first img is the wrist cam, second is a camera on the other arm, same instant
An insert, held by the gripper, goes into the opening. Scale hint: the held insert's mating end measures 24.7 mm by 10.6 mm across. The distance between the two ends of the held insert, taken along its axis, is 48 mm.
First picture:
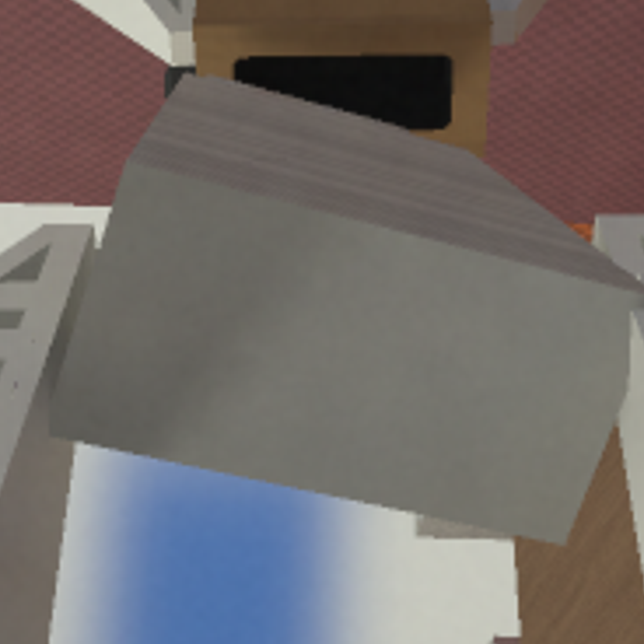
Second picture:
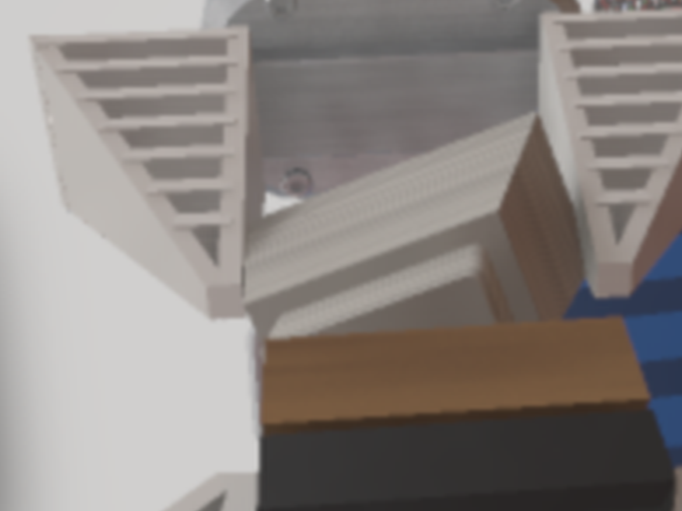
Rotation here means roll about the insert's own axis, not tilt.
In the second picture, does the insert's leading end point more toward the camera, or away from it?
toward
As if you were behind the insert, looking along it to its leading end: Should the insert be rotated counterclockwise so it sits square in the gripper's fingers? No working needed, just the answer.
yes
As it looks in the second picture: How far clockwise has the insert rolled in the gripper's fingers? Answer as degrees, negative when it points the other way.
-19
